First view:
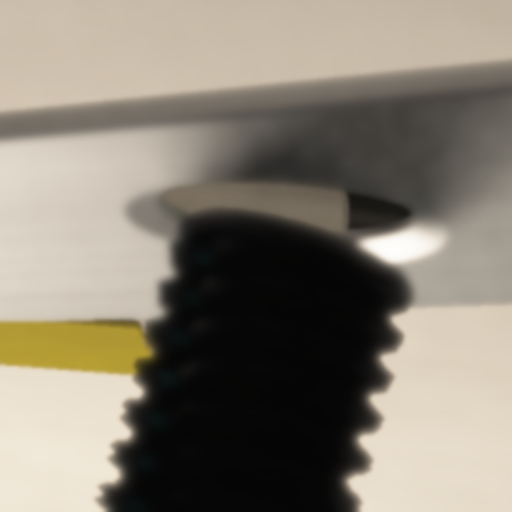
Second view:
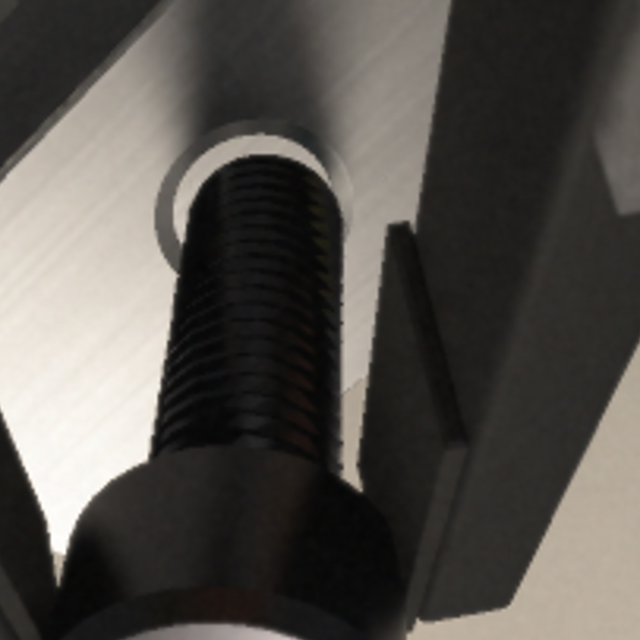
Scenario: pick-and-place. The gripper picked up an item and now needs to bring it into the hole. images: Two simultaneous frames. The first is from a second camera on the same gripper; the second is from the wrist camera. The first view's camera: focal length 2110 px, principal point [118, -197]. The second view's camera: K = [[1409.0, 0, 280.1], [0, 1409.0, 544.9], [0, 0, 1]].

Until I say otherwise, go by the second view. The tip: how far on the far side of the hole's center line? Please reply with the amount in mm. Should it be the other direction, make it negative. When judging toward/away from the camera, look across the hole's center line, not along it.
0
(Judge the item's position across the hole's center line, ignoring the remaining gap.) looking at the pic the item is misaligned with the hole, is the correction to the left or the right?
to the left
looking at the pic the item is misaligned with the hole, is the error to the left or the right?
to the right
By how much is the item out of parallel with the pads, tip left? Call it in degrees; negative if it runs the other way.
-11.8
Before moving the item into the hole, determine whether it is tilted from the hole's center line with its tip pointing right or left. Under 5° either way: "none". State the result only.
Right
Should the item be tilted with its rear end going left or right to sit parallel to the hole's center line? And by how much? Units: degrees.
Right, 11.6°
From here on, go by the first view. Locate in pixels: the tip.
[296, 252]
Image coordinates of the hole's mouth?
[284, 225]
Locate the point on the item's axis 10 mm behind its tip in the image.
[254, 407]
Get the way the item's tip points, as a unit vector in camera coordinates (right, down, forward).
[0.29, -0.86, 0.42]
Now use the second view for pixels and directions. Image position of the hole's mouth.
[255, 215]
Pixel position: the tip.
[266, 222]
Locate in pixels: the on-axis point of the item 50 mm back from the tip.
[236, 556]
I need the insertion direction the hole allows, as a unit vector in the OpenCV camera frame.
[-0.17, -0.65, 0.74]
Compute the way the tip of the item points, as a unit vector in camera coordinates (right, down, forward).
[0.04, -0.67, 0.74]
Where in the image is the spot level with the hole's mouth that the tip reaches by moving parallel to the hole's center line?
[263, 214]
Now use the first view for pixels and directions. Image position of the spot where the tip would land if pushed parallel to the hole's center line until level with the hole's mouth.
[297, 227]
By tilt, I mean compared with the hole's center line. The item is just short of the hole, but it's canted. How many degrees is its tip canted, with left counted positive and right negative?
-11.7°
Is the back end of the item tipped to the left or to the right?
left
